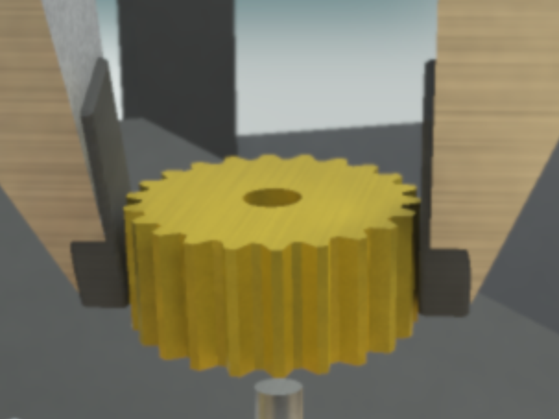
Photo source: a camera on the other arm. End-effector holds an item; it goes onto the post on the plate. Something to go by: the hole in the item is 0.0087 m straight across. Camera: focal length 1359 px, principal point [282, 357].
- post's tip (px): [278, 386]
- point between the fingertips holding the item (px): [276, 283]
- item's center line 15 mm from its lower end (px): [272, 221]
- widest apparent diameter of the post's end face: 47 px
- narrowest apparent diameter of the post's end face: 16 px
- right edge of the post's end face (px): [302, 386]
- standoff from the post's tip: 11.4 mm
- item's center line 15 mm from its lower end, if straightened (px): [274, 218]
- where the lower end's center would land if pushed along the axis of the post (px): [275, 386]
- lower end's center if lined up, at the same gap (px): [277, 315]
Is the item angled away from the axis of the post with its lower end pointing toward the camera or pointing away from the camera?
away
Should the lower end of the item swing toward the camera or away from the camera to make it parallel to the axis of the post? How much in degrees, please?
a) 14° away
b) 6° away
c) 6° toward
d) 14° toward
c
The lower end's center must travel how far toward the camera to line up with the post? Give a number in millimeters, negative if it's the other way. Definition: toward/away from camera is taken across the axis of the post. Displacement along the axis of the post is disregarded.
-0.1
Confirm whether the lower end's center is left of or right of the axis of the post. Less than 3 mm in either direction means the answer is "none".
none
